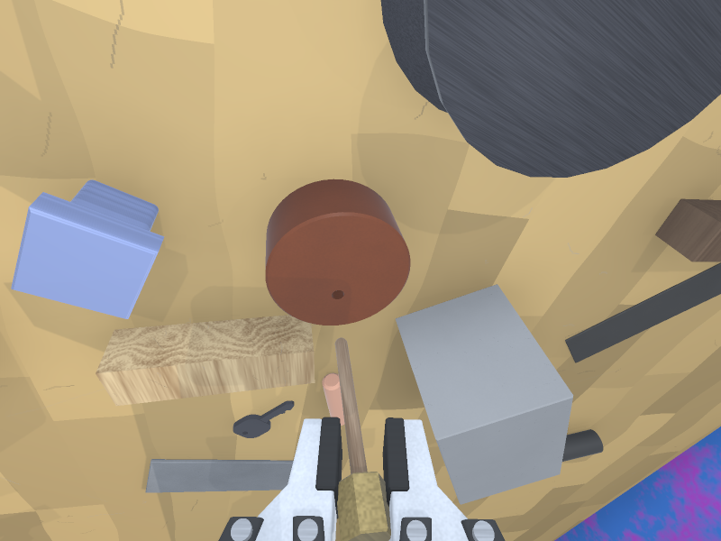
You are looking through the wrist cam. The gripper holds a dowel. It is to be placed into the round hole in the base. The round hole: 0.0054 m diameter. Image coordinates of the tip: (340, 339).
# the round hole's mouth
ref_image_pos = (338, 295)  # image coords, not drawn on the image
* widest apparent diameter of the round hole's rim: 12 px
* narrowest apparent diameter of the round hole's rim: 9 px
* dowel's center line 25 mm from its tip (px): (348, 397)
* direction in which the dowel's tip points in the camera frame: [-0.15, -0.63, 0.76]
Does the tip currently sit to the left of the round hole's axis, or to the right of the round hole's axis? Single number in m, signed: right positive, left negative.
-0.002
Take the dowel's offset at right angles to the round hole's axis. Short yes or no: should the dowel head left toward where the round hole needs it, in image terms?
No
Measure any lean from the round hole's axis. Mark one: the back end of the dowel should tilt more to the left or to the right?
right
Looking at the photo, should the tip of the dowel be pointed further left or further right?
It should be pointed further left.
